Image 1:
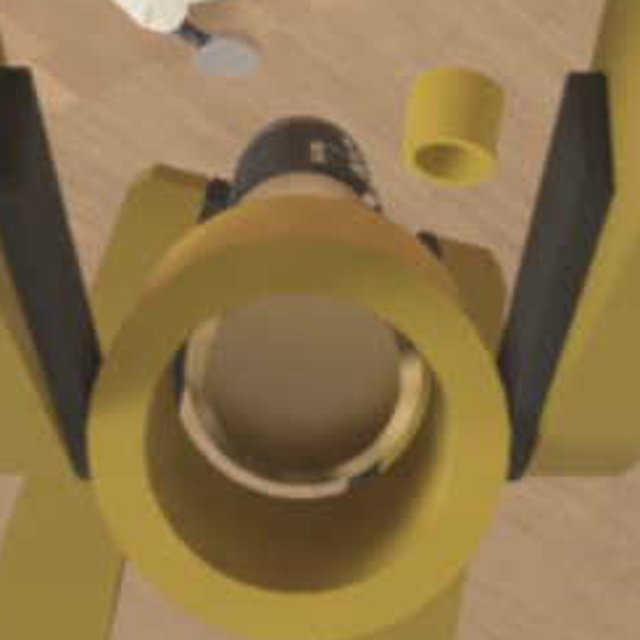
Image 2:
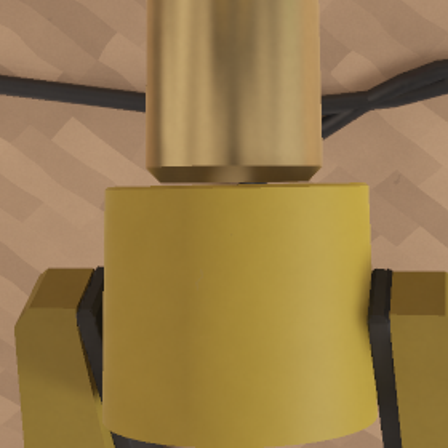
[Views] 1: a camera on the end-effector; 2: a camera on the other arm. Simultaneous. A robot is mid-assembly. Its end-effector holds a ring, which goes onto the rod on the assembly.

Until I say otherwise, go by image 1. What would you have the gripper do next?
It's lined up and straight, so guide it straight on.
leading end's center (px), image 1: (301, 373)
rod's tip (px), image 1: (303, 377)
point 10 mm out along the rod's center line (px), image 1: (303, 410)
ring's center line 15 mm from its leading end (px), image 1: (299, 424)
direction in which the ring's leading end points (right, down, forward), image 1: [-0.02, -0.33, 0.94]
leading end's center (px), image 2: (236, 184)
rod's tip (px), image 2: (234, 182)
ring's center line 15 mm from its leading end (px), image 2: (239, 346)
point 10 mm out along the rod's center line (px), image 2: (234, 289)
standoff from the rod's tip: 0.2 mm
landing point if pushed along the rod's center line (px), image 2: (236, 182)
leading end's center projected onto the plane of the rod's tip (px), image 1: (301, 372)

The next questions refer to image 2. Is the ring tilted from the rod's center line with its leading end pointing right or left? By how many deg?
0°
